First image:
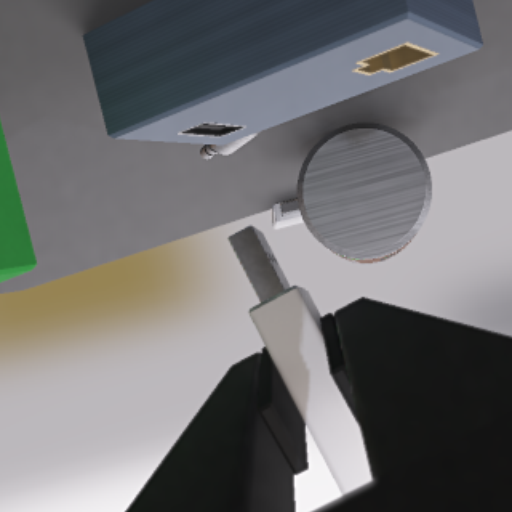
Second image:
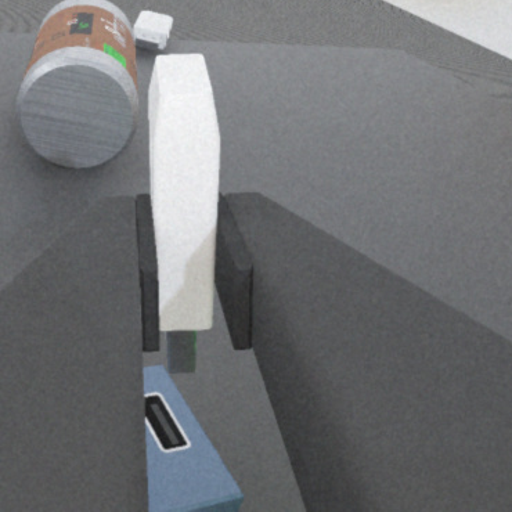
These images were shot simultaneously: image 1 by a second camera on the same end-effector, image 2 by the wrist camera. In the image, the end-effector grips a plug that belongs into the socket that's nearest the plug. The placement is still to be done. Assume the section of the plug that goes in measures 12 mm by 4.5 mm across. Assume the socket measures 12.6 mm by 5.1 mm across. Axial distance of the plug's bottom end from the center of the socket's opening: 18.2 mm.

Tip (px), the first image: (245, 234)
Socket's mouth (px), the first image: (212, 130)
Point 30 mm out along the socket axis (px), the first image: (256, 305)
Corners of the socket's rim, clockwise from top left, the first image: (178, 133), (203, 123), (244, 127), (220, 136)
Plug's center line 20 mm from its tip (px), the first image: (300, 341)
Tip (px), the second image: (179, 348)
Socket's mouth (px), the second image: (161, 421)
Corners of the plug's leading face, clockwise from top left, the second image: (164, 325), (189, 324), (195, 373), (168, 374)
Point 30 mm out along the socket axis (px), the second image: (202, 293)
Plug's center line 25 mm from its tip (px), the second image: (180, 229)
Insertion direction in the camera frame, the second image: [-0.20, 0.85, 0.48]
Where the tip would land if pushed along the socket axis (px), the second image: (155, 422)
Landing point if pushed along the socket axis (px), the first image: (218, 127)

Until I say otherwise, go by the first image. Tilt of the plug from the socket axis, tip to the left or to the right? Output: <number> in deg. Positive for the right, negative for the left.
-13.2

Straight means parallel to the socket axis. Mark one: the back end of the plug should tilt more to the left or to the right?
left

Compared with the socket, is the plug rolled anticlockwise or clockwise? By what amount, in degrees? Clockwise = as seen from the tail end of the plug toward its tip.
23.4° clockwise

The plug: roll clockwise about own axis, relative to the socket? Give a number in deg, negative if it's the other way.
+23.4

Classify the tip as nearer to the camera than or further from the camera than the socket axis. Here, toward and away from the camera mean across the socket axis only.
Nearer

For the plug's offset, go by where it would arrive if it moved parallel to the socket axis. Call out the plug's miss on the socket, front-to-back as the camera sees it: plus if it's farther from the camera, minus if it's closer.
-1 mm

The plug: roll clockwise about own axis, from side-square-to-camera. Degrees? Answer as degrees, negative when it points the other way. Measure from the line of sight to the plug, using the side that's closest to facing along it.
-6.0

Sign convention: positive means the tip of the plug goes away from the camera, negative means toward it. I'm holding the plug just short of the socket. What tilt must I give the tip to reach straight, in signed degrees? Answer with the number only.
-4.3

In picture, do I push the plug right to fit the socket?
No

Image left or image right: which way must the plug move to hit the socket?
Image left

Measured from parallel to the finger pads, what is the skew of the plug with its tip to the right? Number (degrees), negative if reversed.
0.0
